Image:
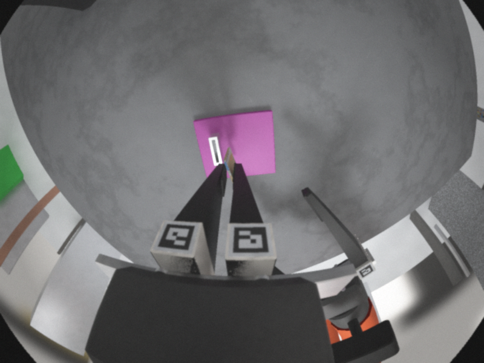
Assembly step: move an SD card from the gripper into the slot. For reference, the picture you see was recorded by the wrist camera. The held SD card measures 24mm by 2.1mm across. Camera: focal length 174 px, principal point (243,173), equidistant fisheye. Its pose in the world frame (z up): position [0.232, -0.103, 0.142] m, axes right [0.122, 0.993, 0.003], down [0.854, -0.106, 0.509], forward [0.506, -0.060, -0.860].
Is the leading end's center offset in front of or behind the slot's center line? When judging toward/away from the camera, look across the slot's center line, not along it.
behind
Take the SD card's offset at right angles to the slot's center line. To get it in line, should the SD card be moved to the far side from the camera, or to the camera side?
To the camera side, 2 mm.
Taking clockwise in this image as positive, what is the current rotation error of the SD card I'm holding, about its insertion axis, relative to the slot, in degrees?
-11°
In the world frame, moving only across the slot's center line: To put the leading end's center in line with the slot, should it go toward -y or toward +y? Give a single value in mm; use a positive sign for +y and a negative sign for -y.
-16
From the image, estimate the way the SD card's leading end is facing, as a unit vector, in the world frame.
[0.03, 0.04, -1.00]
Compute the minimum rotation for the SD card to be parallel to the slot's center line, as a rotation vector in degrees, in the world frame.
[-2, 1, 0]
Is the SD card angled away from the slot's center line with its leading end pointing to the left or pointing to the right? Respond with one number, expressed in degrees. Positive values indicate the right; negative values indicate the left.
3
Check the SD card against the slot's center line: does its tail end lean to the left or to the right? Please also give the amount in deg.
left, 3°
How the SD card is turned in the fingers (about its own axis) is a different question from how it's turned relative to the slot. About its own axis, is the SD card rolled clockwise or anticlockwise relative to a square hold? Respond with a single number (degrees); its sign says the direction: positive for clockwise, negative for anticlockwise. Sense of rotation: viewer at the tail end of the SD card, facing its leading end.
-18
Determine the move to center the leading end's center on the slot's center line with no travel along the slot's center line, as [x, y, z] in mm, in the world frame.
[-8.3, -16.4, 0.0]
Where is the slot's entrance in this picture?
(215,151)
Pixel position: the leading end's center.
(232,157)
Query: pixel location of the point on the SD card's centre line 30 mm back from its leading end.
(229,171)
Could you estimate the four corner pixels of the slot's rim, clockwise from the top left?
(211,140), (214,140), (219,162), (216,162)
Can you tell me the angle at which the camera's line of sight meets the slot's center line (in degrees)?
25°
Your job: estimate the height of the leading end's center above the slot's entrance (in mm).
1 mm
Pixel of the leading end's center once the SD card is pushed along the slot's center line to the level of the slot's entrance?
(233,157)
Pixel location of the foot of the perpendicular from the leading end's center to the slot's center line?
(215,152)
